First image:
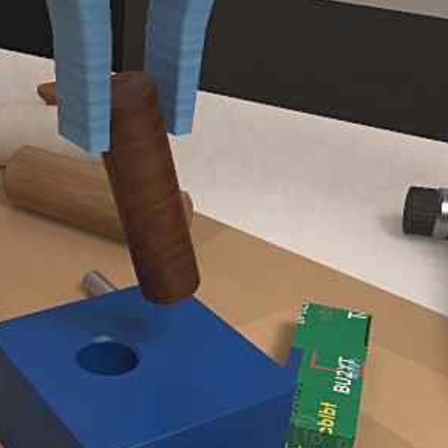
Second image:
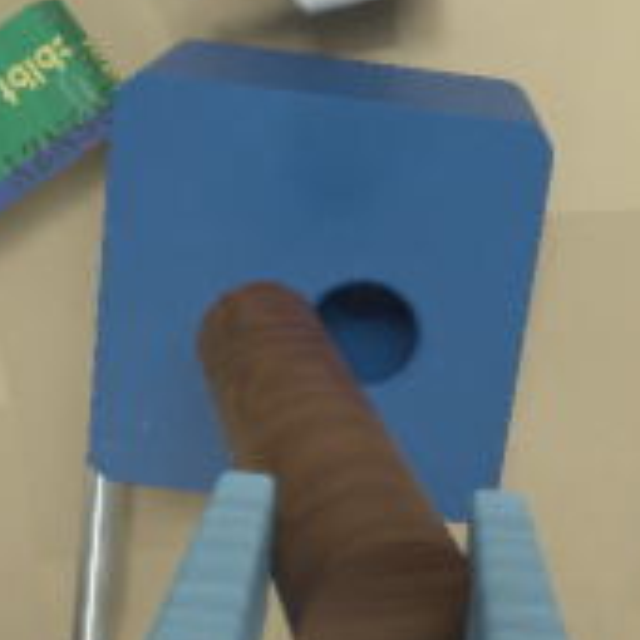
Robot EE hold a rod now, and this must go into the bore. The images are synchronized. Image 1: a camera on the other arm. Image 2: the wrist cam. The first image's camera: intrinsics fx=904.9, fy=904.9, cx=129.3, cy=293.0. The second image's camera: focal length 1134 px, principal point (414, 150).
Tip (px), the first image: (170, 283)
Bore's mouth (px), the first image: (107, 355)
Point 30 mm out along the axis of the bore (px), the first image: (110, 271)
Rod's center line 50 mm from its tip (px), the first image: (133, 142)
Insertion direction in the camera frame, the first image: [-0.05, 0.86, 0.51]
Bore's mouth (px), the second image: (362, 337)
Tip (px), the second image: (258, 339)
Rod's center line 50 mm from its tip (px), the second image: (348, 530)
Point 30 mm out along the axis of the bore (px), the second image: (353, 419)
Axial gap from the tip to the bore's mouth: 27 mm
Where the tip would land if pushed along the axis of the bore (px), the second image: (279, 276)
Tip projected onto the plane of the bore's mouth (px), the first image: (164, 357)
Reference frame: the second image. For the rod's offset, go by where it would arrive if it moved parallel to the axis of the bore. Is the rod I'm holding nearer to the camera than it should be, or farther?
It's nearer than it should be.
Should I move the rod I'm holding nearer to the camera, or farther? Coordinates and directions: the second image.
I should move it farther.
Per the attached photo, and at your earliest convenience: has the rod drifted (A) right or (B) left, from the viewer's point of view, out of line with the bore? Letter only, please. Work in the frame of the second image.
B
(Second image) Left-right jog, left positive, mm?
-16 mm
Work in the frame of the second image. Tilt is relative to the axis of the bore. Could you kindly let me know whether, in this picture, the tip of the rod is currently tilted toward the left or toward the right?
The tip is tilted toward the left.
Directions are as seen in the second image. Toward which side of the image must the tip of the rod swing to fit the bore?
Right
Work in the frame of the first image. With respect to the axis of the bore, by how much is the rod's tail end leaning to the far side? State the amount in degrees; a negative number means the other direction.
-11
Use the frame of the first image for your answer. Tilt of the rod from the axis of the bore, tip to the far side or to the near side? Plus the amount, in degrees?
Far side, 11°
